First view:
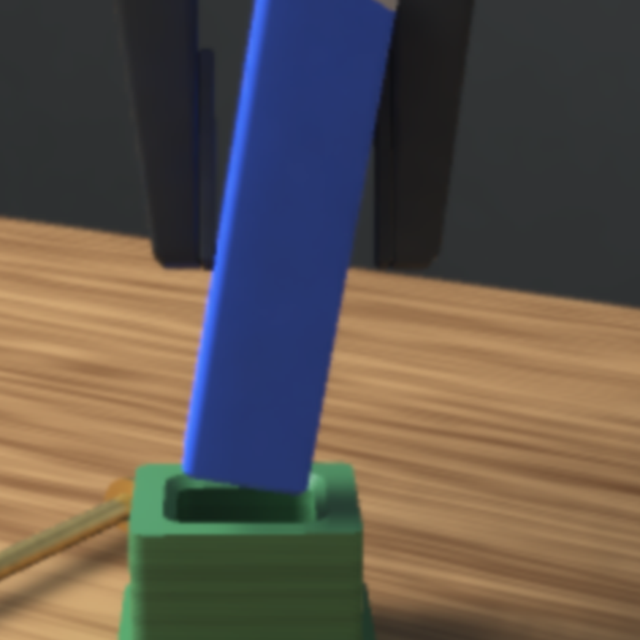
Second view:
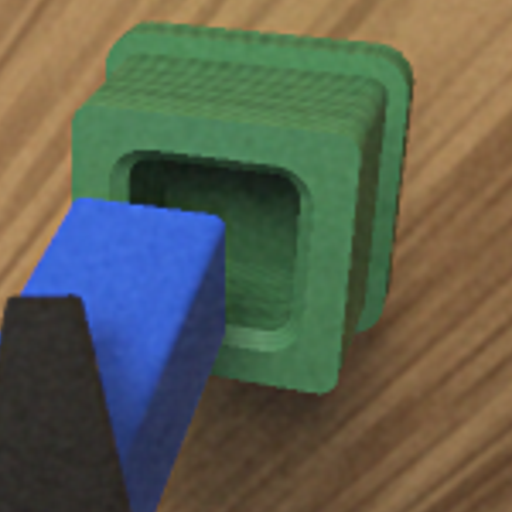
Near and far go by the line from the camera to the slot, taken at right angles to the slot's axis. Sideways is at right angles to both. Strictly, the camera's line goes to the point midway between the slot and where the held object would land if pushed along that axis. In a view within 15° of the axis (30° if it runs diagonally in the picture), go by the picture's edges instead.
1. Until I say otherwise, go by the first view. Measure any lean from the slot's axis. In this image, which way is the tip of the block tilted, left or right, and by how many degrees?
Left, 10 degrees
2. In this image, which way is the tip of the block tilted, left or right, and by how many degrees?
Left, 10 degrees
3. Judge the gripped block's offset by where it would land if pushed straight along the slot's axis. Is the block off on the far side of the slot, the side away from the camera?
No
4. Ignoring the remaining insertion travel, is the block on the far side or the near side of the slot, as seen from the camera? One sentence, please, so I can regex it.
It is on the near side.
